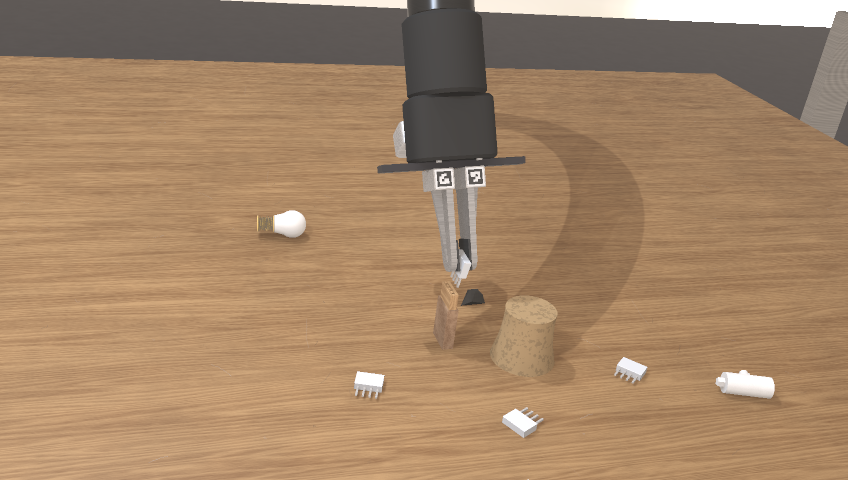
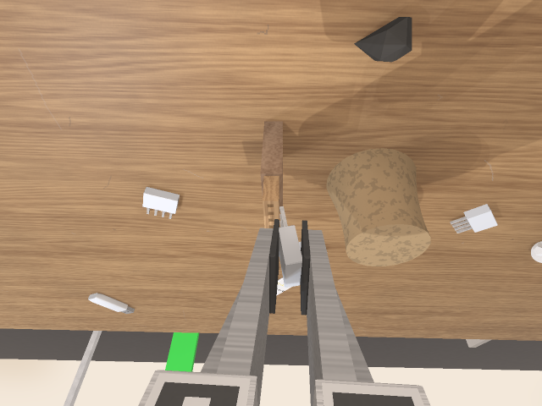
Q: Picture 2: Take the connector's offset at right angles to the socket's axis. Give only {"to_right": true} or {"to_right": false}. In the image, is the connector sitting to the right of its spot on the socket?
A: {"to_right": true}

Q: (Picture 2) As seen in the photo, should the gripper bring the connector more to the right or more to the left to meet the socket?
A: It should bring it more to the left.

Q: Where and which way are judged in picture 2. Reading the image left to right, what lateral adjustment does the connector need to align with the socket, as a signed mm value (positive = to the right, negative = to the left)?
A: -4.3 mm

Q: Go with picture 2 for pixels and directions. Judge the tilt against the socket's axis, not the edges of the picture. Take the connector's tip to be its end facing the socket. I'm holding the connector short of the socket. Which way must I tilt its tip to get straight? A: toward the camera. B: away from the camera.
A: B

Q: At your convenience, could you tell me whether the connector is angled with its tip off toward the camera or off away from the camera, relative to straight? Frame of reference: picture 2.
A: Toward

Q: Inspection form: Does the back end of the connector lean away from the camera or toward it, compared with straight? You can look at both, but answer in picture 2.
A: The back end leans 3° away from the camera.

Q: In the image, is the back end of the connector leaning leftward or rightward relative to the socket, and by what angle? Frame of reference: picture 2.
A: Rightward, 10°

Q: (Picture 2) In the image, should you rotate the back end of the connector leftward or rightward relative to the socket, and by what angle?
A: Leftward, 10°

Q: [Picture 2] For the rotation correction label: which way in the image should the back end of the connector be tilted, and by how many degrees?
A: Left, 10°

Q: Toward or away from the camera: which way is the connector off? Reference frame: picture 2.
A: Toward the camera
